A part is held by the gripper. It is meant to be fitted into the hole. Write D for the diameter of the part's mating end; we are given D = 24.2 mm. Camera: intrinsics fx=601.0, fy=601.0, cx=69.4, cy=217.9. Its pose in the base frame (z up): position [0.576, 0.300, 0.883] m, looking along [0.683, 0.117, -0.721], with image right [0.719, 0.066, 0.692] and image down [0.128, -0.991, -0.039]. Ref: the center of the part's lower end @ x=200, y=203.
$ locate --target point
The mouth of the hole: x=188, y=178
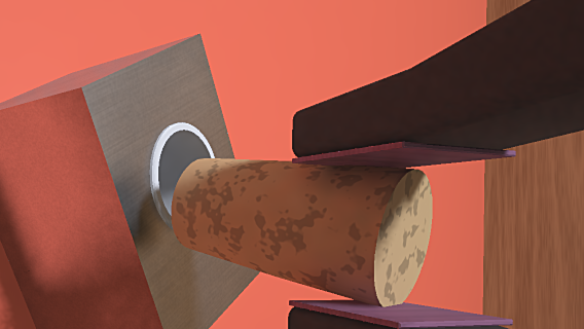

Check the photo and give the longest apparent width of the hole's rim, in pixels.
97 px
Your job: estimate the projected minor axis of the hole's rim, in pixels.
56 px
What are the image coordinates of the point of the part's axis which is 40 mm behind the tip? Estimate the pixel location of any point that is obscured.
x=377, y=235
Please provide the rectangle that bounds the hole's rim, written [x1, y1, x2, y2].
[158, 129, 215, 226]
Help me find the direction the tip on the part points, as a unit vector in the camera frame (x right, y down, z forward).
[-0.66, -0.16, 0.73]
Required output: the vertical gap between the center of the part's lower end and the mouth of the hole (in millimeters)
10 mm
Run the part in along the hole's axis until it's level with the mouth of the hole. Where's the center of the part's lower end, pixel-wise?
x=167, y=206
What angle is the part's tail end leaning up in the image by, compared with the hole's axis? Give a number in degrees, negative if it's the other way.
-11
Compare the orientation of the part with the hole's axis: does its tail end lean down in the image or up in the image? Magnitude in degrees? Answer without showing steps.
Down, 11°
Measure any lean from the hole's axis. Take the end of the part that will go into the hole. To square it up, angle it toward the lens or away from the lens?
Toward the lens
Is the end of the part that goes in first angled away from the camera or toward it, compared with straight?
away
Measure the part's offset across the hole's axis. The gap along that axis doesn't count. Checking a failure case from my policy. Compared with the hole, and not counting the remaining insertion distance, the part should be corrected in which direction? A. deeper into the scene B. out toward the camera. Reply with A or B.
A
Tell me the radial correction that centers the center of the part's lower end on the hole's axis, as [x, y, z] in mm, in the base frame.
[8.2, 8.4, 0.0]
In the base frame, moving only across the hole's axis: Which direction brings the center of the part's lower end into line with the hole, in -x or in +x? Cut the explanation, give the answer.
+x
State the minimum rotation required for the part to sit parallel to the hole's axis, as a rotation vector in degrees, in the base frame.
[-12, 0, 0]
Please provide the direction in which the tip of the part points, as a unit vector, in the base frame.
[0.00, 0.20, -0.98]
